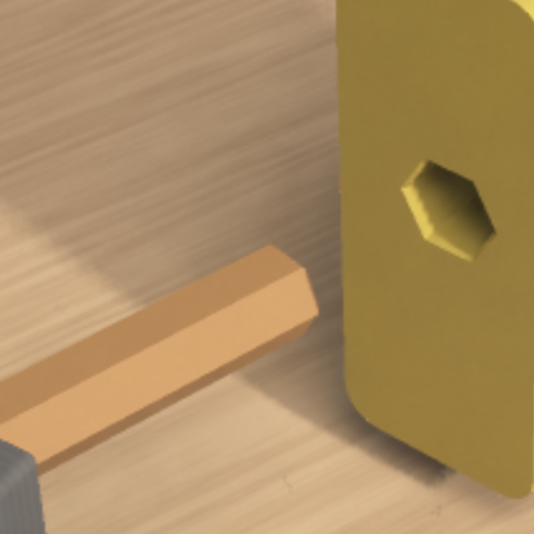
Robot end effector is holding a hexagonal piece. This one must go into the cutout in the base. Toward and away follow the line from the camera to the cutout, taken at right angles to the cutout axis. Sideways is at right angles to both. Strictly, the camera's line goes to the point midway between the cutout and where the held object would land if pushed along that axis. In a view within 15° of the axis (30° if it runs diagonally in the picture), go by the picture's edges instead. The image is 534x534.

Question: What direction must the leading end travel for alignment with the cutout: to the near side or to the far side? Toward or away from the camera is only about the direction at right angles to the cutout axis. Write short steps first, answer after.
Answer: Leading end at [291, 287], cutout at [448, 210]
Gap along the axis ≈ 21.2 mm
Pushed straight in, it lands at [407, 192]
Its miss has a component of 20.6 px to the far side
Scale that way ≈ 5.29 px/mm
Offset = 20.6 / 5.29 = 3.9 mm
Answer: near side
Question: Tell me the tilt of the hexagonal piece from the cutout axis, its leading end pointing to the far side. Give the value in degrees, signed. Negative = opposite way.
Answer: -4
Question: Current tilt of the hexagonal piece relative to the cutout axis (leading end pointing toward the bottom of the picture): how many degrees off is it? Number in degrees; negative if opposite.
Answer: 10
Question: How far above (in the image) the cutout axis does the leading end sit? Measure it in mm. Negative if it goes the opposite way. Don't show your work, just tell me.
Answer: 4.6
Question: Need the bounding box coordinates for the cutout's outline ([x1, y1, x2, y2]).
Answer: [407, 165, 490, 255]
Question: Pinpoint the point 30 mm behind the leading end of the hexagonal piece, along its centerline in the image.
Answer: [73, 401]
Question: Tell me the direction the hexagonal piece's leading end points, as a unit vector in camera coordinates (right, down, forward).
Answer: [0.75, -0.35, 0.56]
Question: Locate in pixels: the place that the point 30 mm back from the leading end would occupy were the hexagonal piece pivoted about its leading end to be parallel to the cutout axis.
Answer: [108, 434]
